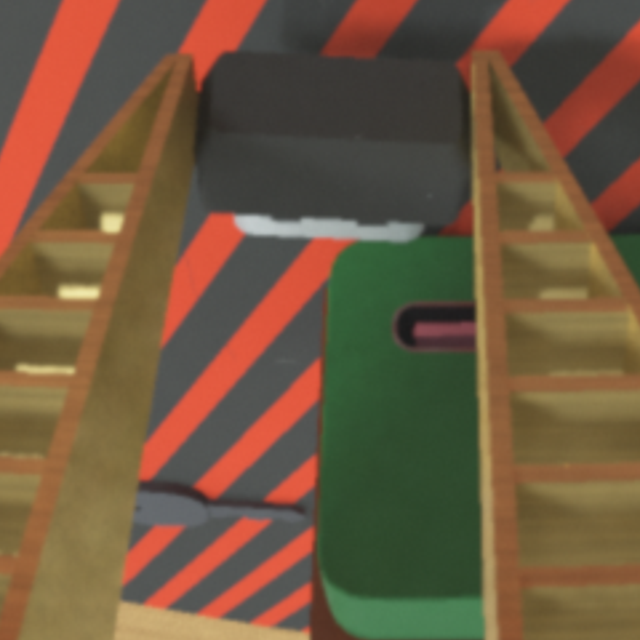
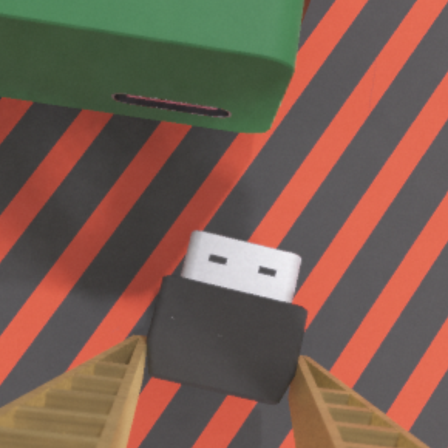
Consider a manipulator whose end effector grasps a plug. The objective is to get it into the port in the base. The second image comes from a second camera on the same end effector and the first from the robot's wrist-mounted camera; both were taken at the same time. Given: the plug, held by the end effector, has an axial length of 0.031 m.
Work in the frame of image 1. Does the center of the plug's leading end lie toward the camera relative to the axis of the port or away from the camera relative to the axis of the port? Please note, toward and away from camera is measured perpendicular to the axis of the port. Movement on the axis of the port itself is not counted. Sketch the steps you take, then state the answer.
Image 1: leading end at x=328, y=215, port at x=482, y=326
Image 2: leading end at x=246, y=245, port at x=171, y=105
Let g be the gap along the axis, d the offset away from image 1's camera, and s the offset to the right in image 1
s ≈ -19.8 mm
In image 1 it looks 13.0 mm out along the axis: 0.48 g + 0.87 d + 0.09 s = 13.0
In image 2 it looks 26.5 mm out along the axis: 0.97 g + 0.25 d + 0.03 s = 26.5
Solving: g = 27.5 mm, d = 1.8 mm
Answer: Away

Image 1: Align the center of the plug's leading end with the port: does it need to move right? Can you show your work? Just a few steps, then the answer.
Leading end at x=328, y=215, port at x=482, y=326
Gap along the axis ≈ 27.4 mm
Pushed straight in, it lands at x=342, y=319
Its miss has a component of 139.2 px left
Scale that way ≈ 7.04 px/mm
Offset = 139.2 / 7.04 = 19.8 mm
Answer: Yes

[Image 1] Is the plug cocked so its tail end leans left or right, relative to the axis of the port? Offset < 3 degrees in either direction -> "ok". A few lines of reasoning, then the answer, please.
Leading end at x=328, y=215
30 mm back along its center line: x=336, y=99
If it were straight, that would be at x=309, y=62
The difference has a component of 27.1 px right
At about 9.32 px/mm, that's 27.1 / 9.32 = 2.9 mm
Its tail end leans asin(2.9 / 30) = 6° that way, so its leading end points left
Answer: Right

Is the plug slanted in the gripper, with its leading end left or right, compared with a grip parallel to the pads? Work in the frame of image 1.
Left

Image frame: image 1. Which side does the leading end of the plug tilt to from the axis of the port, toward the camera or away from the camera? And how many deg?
Away, 9 degrees

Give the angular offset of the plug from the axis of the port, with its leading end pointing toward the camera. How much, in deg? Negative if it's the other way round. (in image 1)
-9
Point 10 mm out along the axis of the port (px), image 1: x=484, y=291
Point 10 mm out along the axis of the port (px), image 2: x=165, y=151
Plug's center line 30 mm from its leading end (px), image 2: x=213, y=386
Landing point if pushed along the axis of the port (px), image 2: x=263, y=120

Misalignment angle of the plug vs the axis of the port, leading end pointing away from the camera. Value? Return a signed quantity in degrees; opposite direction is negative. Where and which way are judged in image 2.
9
